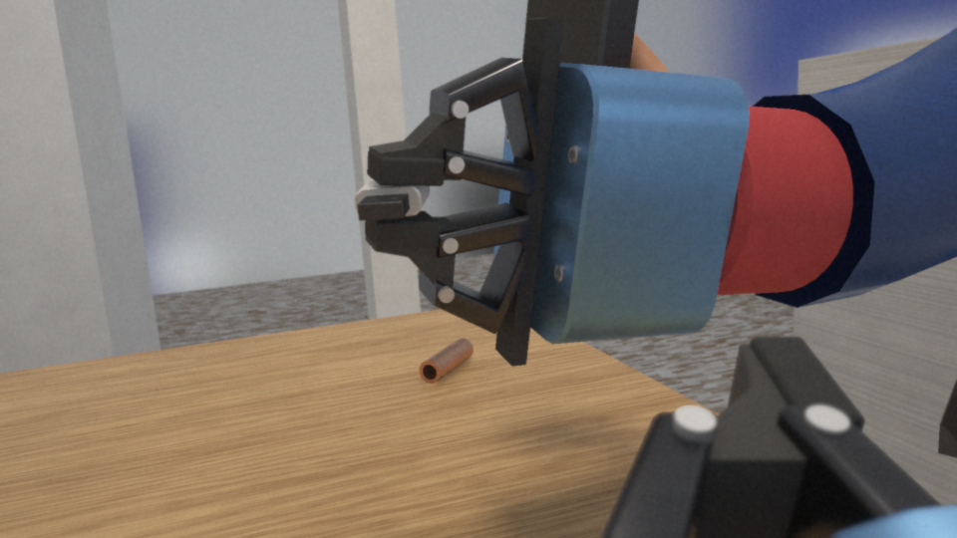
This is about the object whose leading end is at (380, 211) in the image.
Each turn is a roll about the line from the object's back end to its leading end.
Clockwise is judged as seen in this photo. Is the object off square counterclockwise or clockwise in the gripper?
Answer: Counterclockwise
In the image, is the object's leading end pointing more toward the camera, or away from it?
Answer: Toward
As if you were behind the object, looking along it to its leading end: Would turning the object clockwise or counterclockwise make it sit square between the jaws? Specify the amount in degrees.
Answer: Counterclockwise, 8.7°
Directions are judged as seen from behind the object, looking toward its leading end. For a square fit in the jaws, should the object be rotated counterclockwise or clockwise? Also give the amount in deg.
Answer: Counterclockwise, 8.7°
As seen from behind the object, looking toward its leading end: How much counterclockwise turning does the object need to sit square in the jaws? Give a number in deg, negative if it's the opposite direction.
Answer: 8.7
